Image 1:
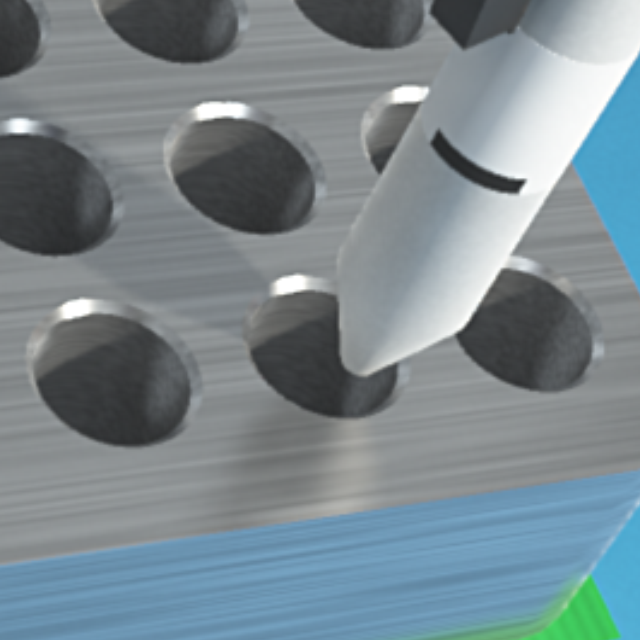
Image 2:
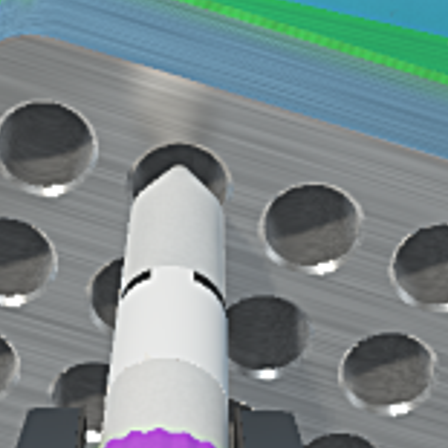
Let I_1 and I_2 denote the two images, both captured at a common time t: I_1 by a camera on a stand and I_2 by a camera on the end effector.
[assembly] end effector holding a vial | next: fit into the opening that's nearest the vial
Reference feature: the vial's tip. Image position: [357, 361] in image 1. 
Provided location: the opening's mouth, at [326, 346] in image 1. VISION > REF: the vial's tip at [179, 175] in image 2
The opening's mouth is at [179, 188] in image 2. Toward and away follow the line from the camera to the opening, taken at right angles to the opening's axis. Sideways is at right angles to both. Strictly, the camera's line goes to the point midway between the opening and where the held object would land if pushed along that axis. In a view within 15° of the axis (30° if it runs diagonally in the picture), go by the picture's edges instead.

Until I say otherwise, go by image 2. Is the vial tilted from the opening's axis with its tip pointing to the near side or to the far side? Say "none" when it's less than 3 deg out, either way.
none

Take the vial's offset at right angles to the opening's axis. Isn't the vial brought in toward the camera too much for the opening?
Yes

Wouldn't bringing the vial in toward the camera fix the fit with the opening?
No

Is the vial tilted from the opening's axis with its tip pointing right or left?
Right

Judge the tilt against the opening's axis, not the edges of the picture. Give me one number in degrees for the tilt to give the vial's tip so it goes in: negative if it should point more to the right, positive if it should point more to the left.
+2°

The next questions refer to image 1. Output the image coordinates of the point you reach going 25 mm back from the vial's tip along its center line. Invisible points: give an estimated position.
[445, 214]

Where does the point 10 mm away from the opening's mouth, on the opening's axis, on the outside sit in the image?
[356, 290]

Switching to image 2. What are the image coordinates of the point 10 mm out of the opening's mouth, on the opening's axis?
[179, 220]

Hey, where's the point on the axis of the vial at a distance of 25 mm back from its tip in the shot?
[174, 259]

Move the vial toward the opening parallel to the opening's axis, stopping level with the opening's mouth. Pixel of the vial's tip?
[179, 168]

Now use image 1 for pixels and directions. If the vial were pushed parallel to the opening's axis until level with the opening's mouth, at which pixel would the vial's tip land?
[350, 374]

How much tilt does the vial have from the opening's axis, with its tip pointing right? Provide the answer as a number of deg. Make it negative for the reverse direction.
-2
